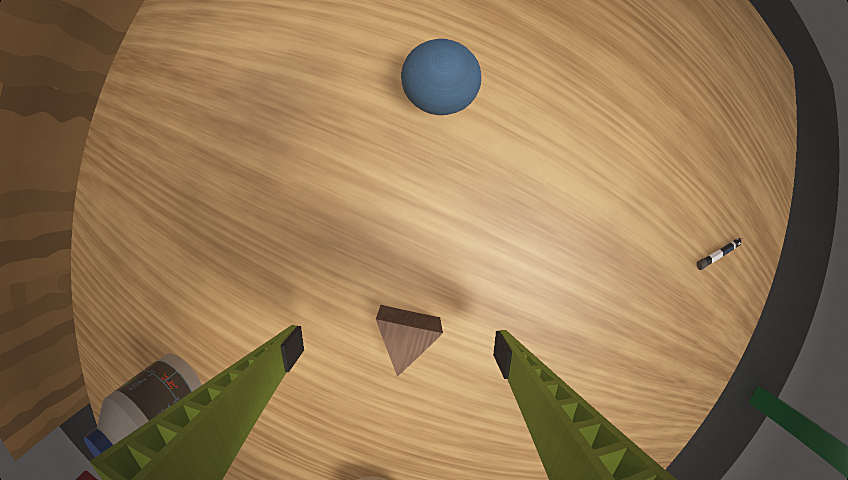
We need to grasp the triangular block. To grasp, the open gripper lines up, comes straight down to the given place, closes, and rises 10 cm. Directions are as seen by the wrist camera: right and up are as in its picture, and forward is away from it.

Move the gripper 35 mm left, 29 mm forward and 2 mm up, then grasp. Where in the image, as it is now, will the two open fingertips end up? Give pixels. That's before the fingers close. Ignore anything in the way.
(271, 317) and (427, 325)

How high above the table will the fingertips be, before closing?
6 mm

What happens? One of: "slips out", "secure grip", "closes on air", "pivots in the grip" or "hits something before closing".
hits something before closing

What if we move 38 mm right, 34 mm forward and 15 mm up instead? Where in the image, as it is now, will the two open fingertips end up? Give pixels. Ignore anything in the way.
(379, 302) and (539, 301)

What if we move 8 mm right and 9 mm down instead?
(317, 355) and (507, 358)
